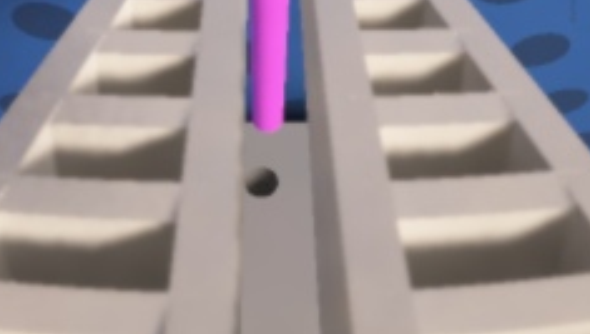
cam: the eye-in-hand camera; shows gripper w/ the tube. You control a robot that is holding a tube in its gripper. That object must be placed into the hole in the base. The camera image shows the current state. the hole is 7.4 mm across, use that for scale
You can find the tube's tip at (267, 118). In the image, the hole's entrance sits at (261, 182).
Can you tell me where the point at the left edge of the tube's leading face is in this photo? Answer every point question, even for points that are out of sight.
(252, 118)

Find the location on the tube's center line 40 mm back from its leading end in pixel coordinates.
(269, 9)

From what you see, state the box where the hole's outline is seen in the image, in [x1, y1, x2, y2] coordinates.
[244, 167, 278, 197]

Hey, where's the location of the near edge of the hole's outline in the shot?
(261, 197)

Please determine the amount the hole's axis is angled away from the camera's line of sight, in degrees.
22°

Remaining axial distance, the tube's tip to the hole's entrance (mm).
20.2 mm

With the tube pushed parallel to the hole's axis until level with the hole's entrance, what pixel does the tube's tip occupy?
(266, 158)

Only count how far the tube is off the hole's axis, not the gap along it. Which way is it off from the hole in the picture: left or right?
Right

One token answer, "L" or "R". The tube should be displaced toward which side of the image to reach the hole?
L

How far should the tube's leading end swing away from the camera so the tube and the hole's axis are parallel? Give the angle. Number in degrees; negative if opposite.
0

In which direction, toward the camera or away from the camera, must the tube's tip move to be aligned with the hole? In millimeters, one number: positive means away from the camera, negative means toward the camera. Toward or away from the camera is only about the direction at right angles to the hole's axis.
-5.7

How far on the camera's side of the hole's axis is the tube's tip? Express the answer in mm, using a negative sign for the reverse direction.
-5.7

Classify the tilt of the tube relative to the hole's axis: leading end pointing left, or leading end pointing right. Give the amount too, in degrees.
0°

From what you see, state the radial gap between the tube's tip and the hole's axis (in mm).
5.8 mm
